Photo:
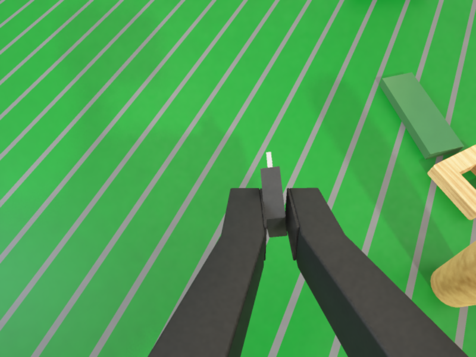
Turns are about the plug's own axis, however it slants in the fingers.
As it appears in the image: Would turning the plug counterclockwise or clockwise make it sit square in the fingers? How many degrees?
9° clockwise
